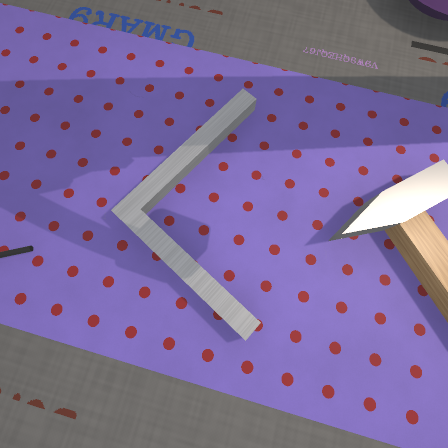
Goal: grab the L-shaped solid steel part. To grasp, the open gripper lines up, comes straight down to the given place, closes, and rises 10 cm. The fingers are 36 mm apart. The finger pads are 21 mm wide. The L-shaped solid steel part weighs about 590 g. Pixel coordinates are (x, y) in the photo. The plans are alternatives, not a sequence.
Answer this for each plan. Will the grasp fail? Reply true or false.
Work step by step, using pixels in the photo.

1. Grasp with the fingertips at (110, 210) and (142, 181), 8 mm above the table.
Way in: a finger hits the L-shaped solid steel part at (148, 185).
Answer: true

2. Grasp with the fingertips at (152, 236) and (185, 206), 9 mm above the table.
Way in: a finger hits the L-shaped solid steel part at (159, 243).
Answer: true
